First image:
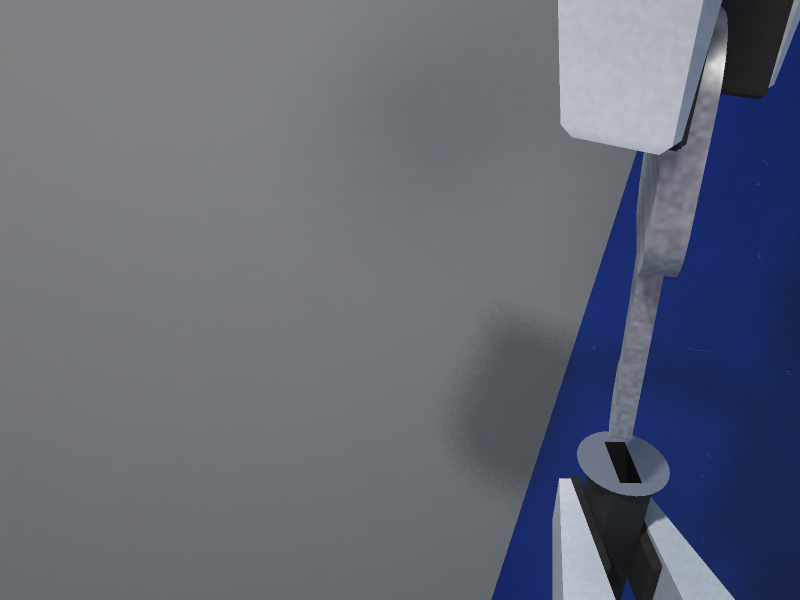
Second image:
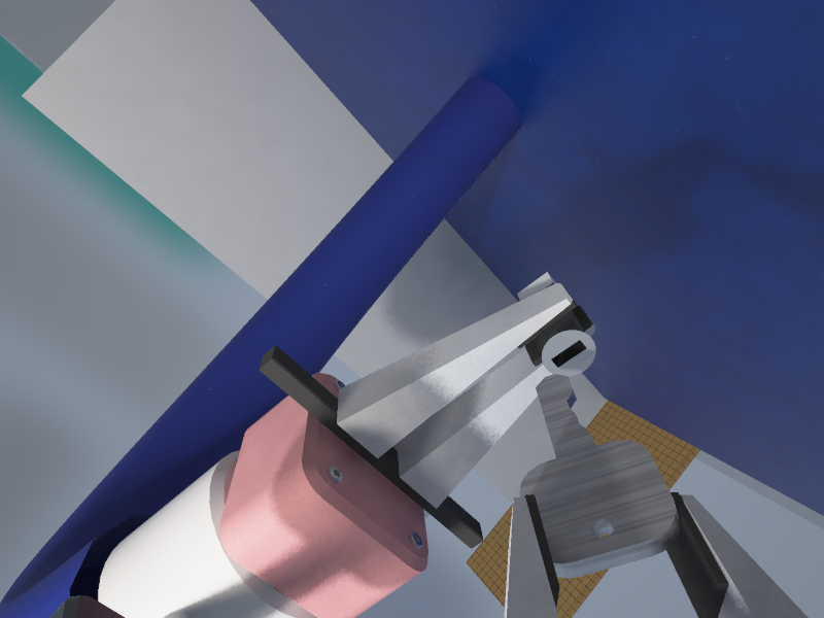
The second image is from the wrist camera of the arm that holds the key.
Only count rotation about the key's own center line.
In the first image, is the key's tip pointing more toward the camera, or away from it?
Away

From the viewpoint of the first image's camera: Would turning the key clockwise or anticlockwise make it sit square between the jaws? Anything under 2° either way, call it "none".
Clockwise

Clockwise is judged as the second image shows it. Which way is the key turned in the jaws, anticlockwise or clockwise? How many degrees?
Anticlockwise, 23°

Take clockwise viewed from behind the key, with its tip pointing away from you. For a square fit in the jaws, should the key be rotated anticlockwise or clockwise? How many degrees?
Clockwise, 23°
